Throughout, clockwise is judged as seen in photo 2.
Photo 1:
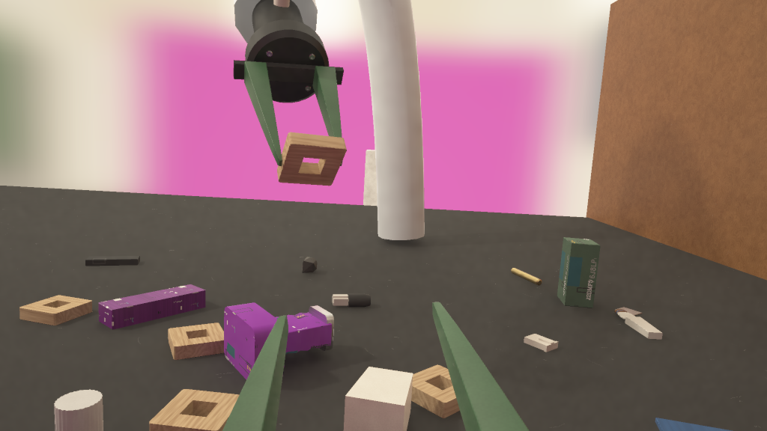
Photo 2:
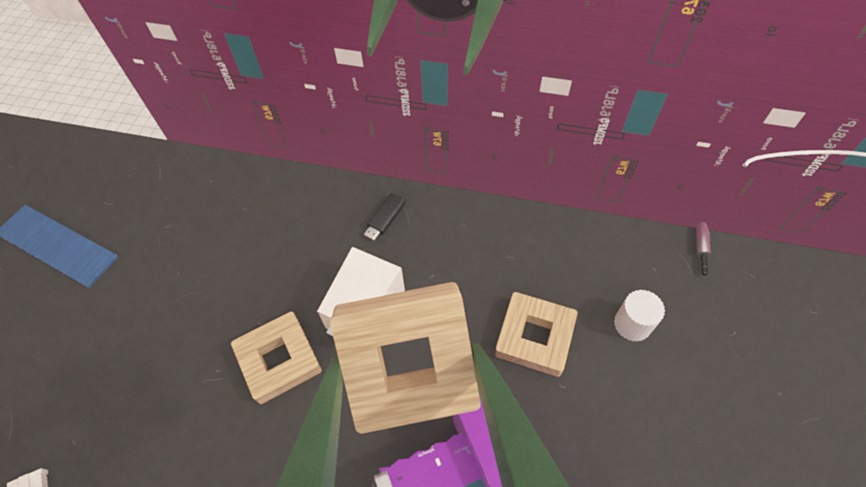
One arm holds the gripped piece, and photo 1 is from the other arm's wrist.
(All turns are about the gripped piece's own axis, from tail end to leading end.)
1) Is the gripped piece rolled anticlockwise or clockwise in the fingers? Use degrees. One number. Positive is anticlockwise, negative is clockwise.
+7
